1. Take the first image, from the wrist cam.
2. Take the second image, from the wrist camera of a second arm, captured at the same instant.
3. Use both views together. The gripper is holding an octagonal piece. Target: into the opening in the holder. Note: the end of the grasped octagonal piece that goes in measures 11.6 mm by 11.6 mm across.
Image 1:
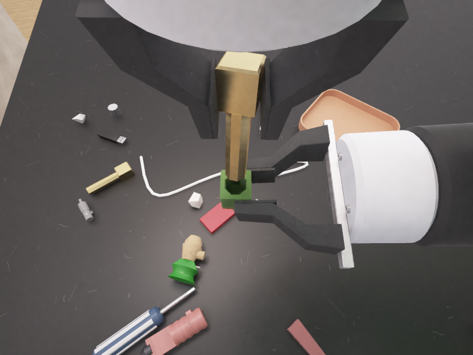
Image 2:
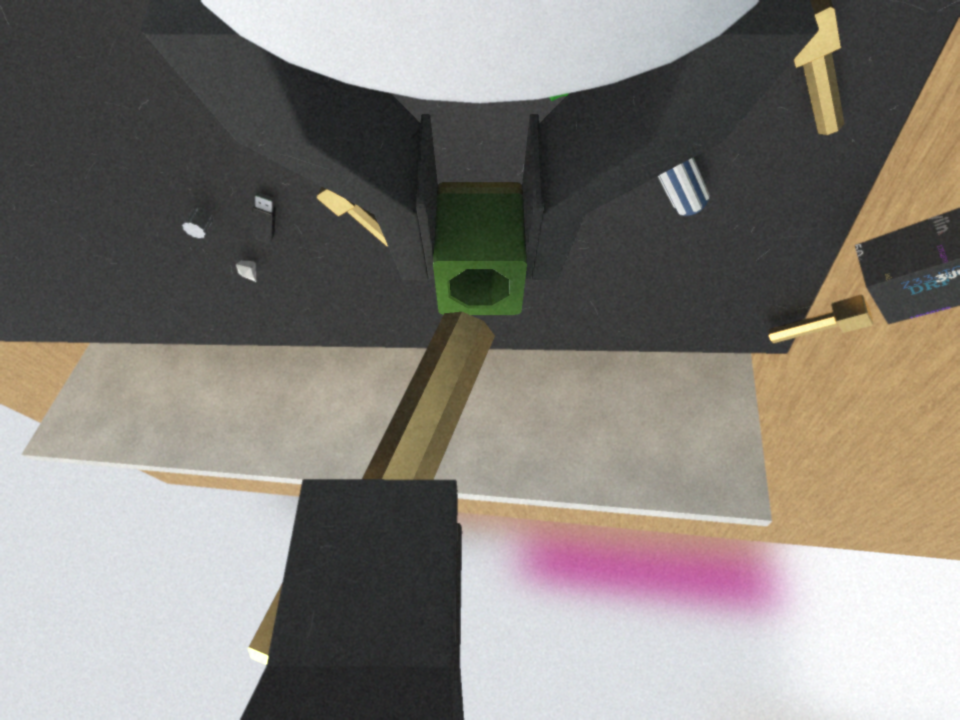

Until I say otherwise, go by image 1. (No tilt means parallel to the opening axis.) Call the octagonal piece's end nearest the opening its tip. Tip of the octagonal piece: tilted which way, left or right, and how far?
3° to the left

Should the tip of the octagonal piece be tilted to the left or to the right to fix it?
The tip should be tilted to the right.

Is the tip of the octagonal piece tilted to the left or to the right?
The tip is tilted to the left.

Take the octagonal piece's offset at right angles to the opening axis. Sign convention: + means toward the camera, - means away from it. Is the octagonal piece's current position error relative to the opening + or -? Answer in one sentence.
The error is -.

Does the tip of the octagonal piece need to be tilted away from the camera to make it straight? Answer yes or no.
yes

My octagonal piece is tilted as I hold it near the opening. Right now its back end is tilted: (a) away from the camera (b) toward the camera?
a
